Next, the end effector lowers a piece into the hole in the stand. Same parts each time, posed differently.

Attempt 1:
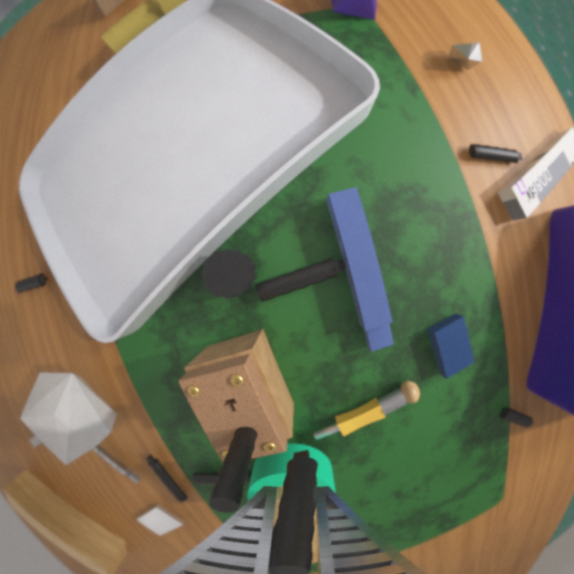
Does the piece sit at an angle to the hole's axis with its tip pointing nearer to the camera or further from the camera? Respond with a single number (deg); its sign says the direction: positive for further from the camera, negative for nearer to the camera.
-1.3
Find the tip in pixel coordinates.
(303, 455)
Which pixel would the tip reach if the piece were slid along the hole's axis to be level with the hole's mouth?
(302, 425)

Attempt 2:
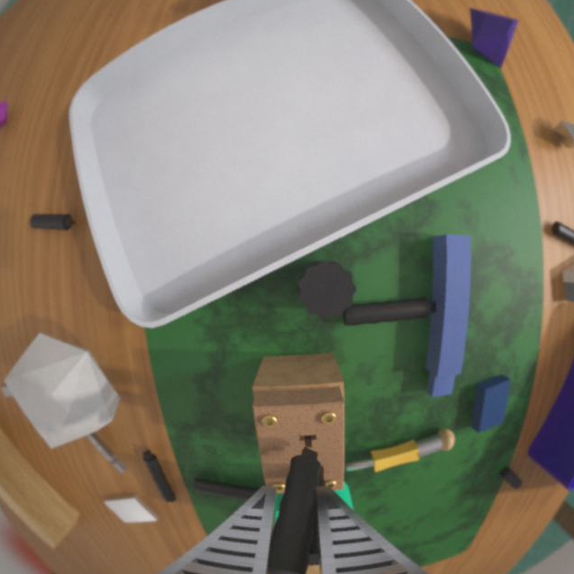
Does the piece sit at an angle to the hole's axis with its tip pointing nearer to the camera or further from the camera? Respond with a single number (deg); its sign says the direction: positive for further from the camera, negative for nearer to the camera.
-4.8
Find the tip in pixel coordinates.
(307, 453)
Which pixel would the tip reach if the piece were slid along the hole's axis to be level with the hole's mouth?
(307, 444)

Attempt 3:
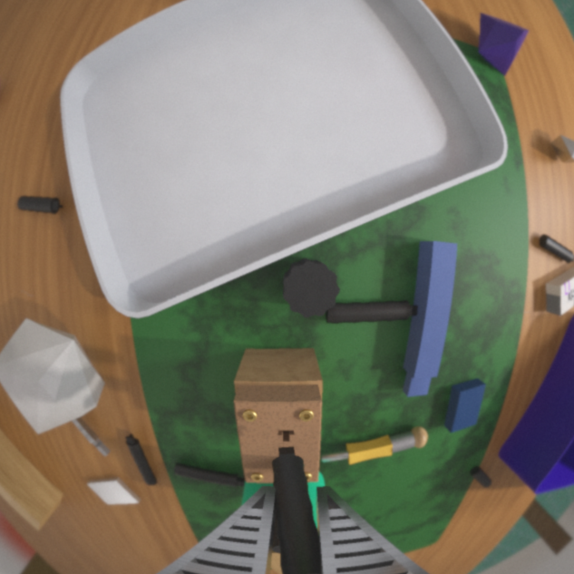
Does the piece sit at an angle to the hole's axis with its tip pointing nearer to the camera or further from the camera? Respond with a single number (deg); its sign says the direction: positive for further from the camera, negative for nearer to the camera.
-5.7
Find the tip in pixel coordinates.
(286, 451)
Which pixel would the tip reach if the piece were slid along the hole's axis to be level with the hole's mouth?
(286, 433)

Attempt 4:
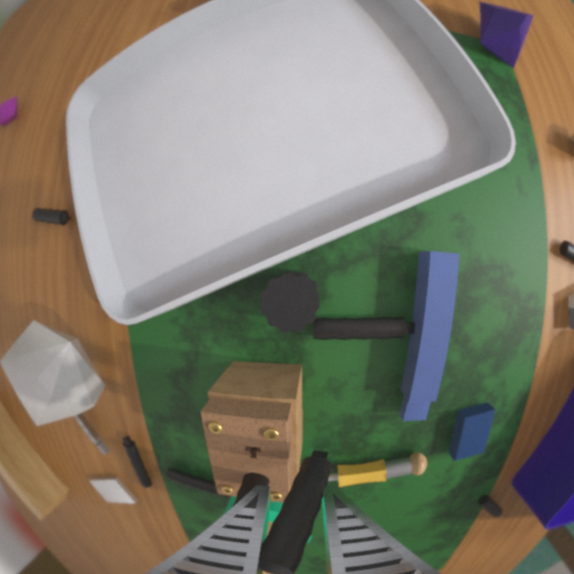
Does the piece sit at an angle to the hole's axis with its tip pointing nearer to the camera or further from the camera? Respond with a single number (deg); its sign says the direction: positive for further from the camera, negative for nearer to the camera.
-2.2
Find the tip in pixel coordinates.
(320, 455)
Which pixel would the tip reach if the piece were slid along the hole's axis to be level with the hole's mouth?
(320, 452)

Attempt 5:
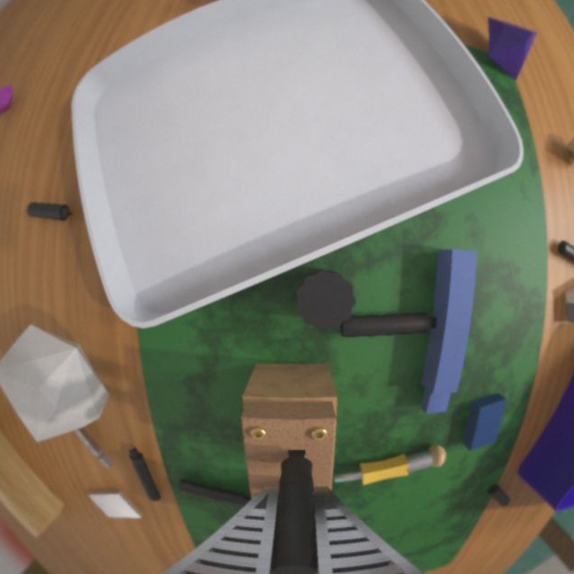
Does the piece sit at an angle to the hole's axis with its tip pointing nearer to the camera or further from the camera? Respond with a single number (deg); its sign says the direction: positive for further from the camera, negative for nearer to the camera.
0.0
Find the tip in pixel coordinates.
(296, 455)
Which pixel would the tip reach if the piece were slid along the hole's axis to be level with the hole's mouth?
(296, 455)

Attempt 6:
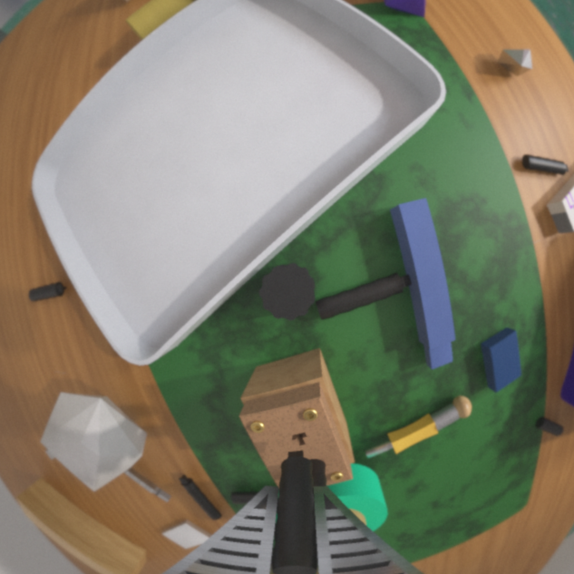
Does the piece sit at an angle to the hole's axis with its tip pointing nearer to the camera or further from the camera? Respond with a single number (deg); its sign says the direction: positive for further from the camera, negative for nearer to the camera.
0.9
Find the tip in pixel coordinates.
(296, 455)
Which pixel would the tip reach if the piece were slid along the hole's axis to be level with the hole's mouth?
(297, 441)

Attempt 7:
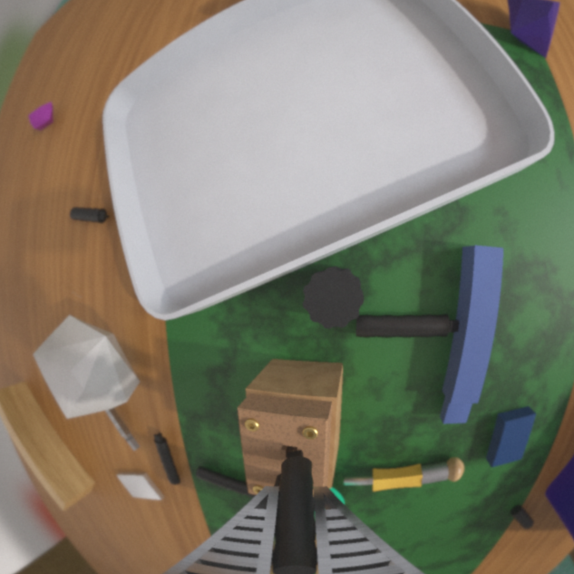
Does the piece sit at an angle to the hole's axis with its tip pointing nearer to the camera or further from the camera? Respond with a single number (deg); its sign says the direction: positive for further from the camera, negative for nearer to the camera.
3.4
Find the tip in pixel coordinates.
(296, 455)
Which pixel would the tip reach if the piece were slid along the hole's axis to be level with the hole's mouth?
(297, 454)

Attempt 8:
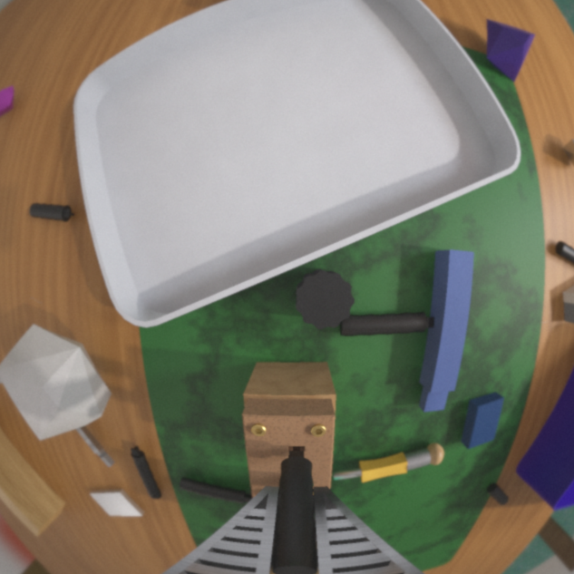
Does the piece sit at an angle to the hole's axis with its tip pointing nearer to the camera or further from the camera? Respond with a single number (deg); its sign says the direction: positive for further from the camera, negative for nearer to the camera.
-0.2
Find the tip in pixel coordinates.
(296, 455)
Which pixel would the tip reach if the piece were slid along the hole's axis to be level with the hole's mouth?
(296, 451)
